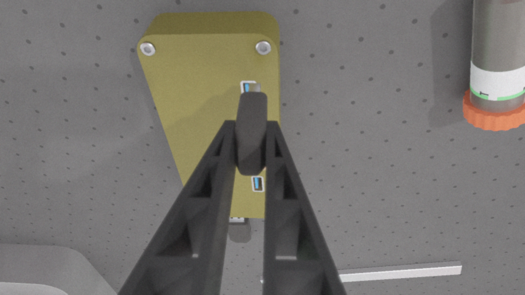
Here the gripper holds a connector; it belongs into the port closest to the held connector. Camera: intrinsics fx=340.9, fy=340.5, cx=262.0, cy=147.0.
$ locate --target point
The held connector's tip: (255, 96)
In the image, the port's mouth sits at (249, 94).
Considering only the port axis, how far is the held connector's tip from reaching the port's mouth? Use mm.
14.7 mm
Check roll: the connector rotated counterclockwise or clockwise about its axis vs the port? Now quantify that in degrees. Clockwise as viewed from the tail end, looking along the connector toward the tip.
Clockwise, 3°
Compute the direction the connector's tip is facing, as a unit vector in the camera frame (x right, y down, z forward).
[0.02, -0.59, 0.81]
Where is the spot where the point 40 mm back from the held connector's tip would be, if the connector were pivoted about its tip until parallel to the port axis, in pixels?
(244, 176)
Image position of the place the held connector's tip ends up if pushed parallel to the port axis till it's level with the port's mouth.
(258, 75)
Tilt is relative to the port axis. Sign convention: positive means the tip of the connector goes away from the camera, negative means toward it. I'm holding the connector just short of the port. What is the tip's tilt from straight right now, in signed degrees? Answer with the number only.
10
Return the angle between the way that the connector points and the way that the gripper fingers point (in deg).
0°
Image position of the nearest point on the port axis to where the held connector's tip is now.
(246, 116)
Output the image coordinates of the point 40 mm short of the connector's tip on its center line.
(249, 160)
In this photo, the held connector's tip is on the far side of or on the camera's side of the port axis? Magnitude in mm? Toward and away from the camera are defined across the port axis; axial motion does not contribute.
Camera's side, 10.5 mm
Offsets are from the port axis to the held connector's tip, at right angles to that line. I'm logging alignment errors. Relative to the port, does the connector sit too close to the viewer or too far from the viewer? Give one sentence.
It sits too close to the viewer.
